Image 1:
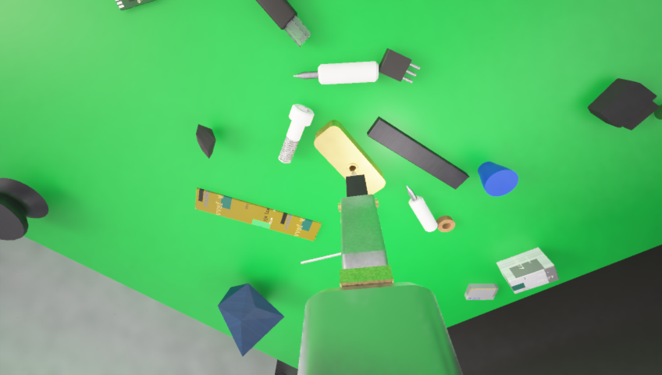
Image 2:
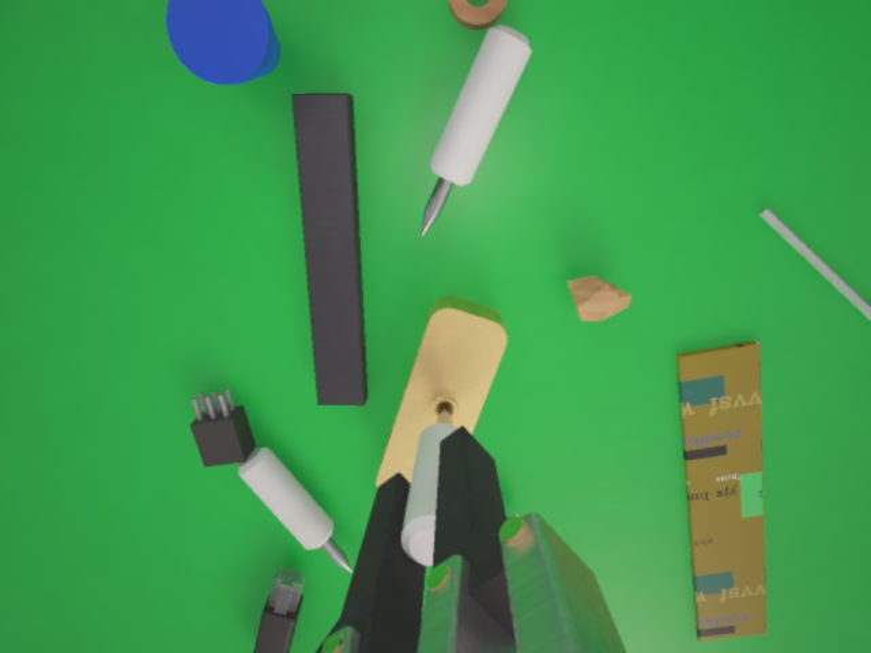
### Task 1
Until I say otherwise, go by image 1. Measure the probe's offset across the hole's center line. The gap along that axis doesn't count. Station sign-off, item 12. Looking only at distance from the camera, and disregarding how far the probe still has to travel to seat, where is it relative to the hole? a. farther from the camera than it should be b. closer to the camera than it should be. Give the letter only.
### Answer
a
